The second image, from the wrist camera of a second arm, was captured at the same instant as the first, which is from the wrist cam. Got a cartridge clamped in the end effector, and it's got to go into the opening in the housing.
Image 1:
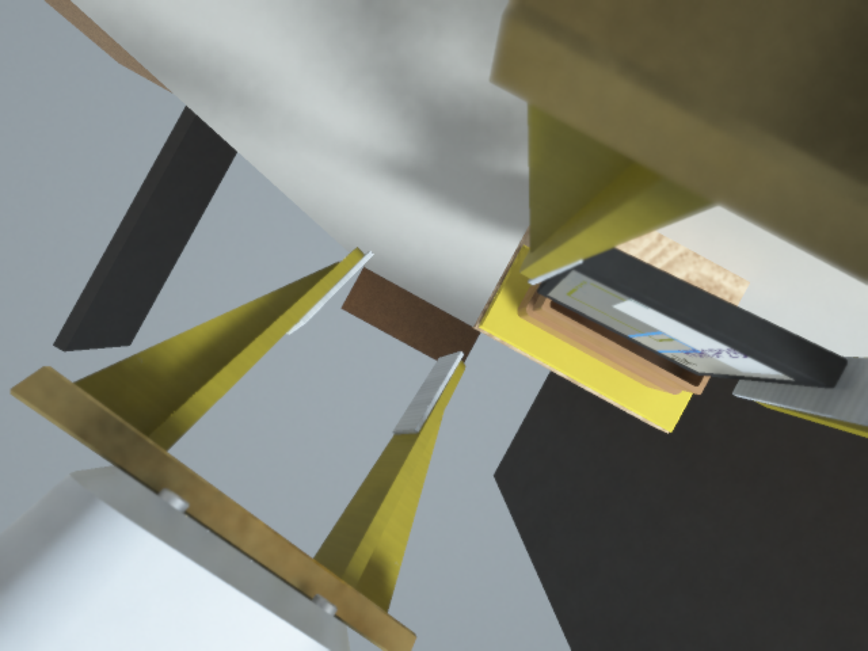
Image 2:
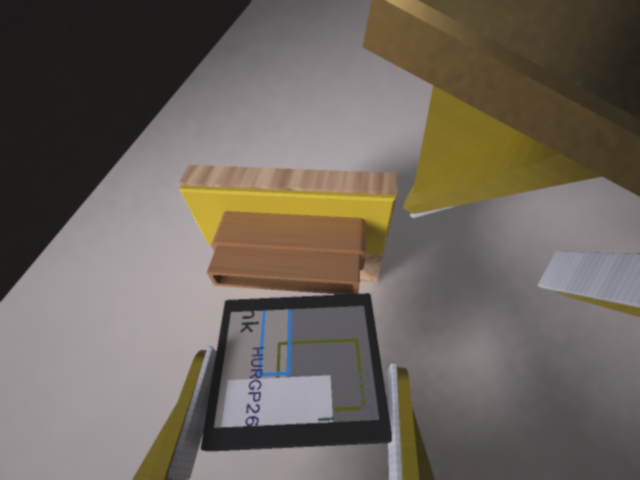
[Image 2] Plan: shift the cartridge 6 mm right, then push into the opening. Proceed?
Not yet. That move goes the wrong way. Swing the cartridge's tail end 7° left, pivoting on its leading end. Shift the cartridge 6 mm left. Then push it straight in.
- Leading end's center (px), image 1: (619, 323)
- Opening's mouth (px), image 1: (628, 337)
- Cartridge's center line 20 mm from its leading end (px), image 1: (647, 317)
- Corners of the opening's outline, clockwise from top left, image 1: (558, 287), (708, 368), (697, 388), (548, 306)
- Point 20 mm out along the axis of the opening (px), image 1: (665, 339)
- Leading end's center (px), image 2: (298, 300)
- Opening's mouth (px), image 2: (283, 284)
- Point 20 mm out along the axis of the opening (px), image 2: (272, 337)
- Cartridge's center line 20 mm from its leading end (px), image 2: (298, 356)
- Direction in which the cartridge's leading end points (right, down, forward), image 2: [-0.04, -0.79, 0.61]
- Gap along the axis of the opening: 5 mm
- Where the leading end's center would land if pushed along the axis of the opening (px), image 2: (300, 286)
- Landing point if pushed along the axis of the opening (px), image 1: (611, 324)
